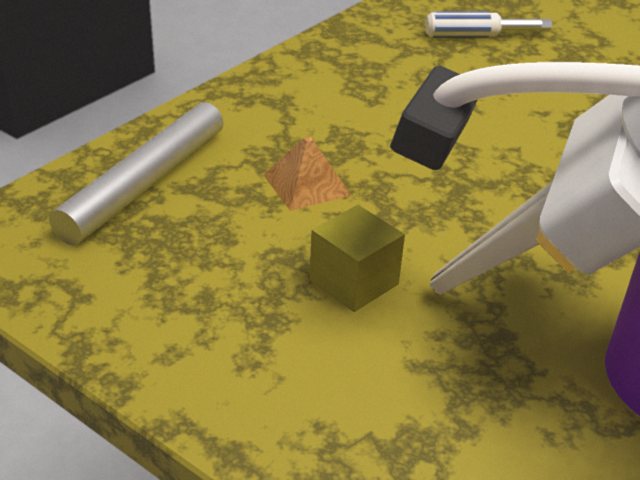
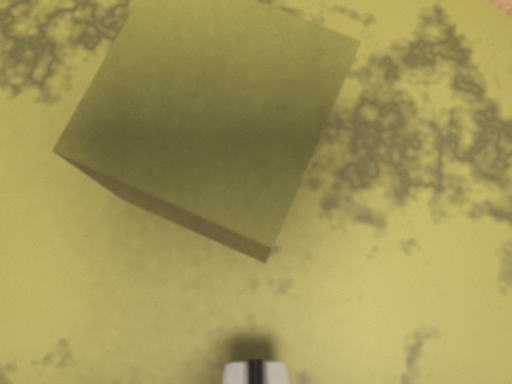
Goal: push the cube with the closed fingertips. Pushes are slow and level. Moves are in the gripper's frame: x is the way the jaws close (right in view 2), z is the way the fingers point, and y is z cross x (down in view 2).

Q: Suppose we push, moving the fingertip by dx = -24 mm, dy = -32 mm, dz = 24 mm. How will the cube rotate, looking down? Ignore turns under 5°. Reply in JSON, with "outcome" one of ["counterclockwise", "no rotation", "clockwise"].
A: {"outcome": "clockwise"}

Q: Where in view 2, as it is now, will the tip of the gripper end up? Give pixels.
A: [143, 180]

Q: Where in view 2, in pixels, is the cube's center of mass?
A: [220, 134]
